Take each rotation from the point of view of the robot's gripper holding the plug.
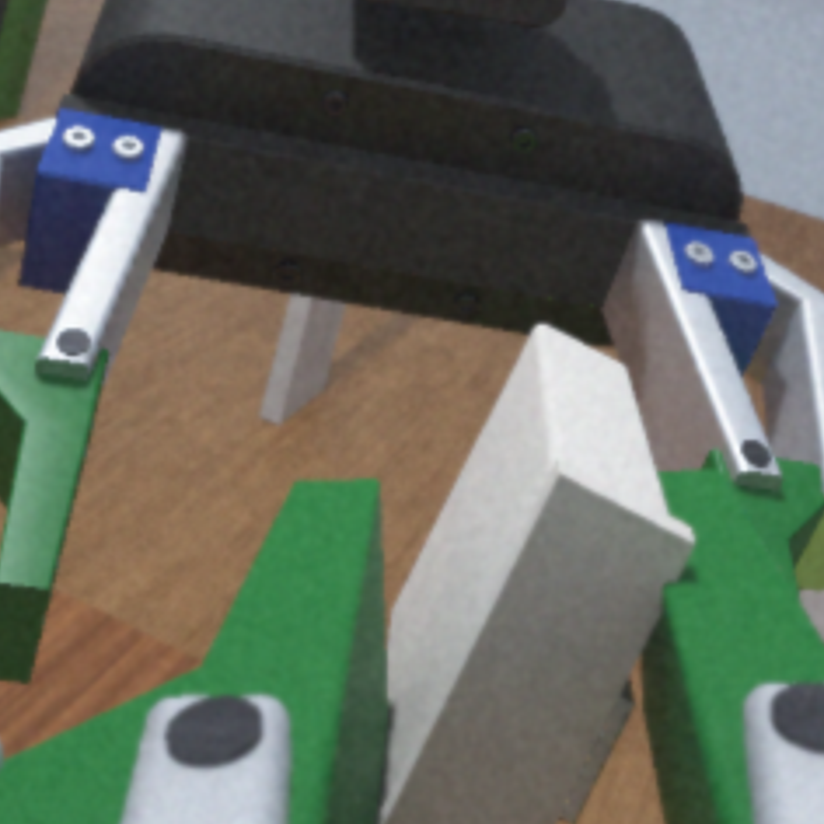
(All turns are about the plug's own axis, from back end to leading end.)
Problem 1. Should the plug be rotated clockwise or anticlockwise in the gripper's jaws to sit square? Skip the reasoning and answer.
Anticlockwise
